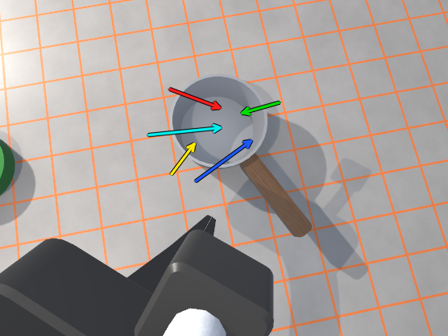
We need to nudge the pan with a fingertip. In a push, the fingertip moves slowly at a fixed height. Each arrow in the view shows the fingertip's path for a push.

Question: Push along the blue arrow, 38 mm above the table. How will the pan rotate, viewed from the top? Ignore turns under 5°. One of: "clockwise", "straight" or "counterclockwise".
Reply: counterclockwise
